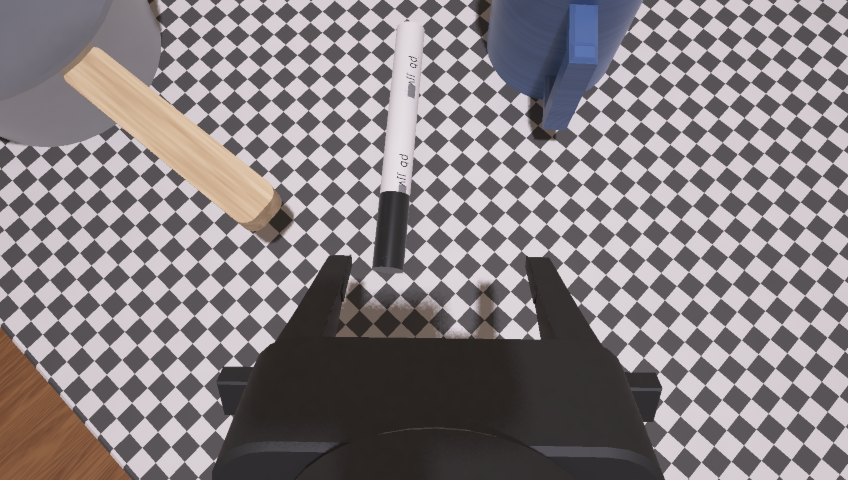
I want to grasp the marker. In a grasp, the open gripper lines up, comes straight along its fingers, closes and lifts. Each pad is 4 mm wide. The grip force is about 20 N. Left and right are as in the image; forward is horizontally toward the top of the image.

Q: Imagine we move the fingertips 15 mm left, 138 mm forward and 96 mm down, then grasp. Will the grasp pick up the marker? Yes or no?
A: No

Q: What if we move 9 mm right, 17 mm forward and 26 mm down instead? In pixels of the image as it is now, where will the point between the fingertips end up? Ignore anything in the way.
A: [461, 231]

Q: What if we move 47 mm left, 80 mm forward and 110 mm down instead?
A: [349, 160]

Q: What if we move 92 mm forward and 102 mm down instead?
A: [436, 133]

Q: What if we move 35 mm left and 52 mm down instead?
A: [353, 288]

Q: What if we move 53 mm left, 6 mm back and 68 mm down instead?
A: [316, 308]

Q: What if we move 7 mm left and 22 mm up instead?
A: [415, 244]

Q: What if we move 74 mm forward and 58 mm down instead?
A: [437, 128]

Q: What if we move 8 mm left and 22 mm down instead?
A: [416, 273]
